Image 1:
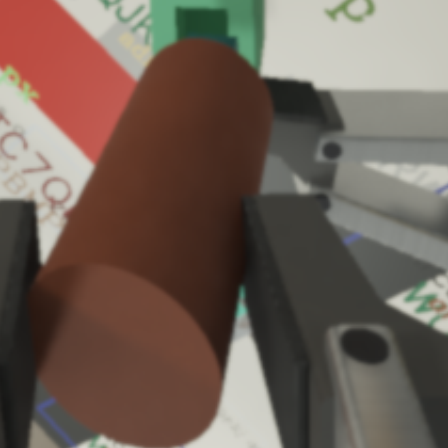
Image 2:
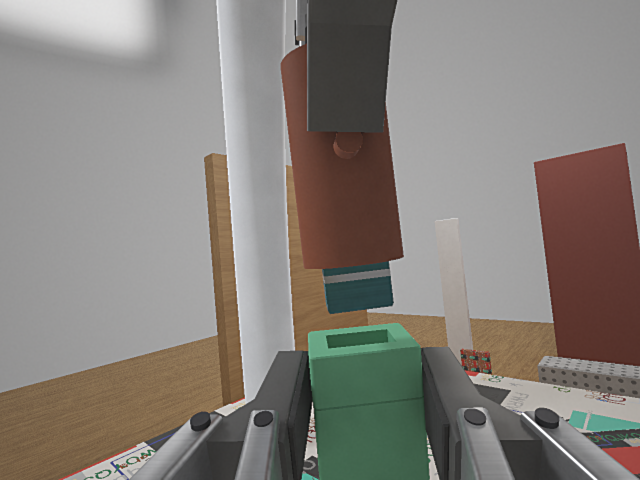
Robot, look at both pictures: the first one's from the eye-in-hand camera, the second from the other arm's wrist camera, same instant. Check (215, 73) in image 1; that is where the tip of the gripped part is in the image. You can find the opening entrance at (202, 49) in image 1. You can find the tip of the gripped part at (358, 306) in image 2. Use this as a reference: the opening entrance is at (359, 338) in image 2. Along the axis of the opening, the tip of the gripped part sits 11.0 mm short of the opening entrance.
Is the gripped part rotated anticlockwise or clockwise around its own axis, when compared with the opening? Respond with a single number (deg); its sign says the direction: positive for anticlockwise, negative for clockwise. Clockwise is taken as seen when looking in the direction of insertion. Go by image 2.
0
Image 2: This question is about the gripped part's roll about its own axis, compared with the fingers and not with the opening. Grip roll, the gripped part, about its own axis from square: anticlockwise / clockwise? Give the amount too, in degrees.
Anticlockwise, 1°
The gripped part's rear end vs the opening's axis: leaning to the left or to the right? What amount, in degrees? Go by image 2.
Left, 2°
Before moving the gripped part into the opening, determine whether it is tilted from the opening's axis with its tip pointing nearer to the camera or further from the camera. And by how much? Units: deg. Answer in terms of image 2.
Nearer, 3°
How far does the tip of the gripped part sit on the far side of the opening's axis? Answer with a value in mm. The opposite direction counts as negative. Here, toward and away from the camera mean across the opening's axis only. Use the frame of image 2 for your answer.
-4
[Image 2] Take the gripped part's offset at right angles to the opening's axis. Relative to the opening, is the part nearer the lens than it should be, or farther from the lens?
Nearer
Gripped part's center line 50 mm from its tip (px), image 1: (160, 232)
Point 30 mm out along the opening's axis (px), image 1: (181, 118)
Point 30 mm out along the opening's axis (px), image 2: (351, 243)
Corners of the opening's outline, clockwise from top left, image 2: (325, 335), (387, 329), (396, 341), (328, 348)
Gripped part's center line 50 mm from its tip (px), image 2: (339, 141)
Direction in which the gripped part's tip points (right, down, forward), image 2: [0.12, 0.99, 0.00]
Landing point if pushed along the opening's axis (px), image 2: (361, 342)
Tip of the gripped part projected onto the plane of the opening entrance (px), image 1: (220, 50)
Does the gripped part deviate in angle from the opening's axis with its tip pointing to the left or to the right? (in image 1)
Right
